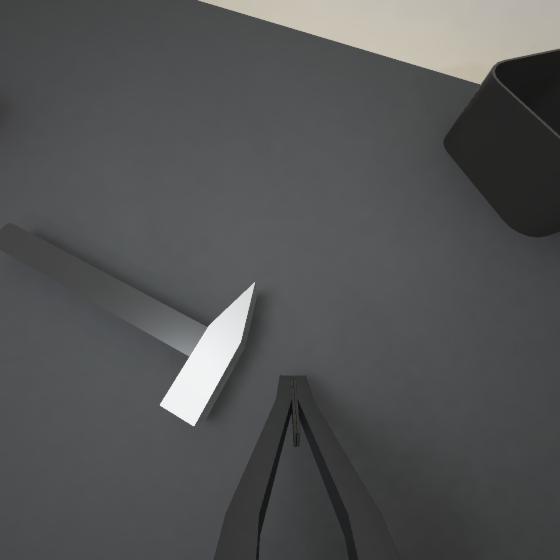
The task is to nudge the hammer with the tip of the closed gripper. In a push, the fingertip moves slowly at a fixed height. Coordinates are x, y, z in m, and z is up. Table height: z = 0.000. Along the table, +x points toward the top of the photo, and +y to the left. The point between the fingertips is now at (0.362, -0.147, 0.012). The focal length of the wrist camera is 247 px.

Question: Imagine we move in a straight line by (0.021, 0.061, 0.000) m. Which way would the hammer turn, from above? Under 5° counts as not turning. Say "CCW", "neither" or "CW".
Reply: neither

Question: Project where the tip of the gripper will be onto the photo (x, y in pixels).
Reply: (202, 348)

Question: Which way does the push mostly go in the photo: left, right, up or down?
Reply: left

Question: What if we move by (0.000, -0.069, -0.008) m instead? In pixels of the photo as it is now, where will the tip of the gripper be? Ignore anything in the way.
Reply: (391, 381)

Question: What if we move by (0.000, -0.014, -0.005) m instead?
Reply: (313, 381)

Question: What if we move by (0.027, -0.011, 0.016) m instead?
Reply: (311, 335)
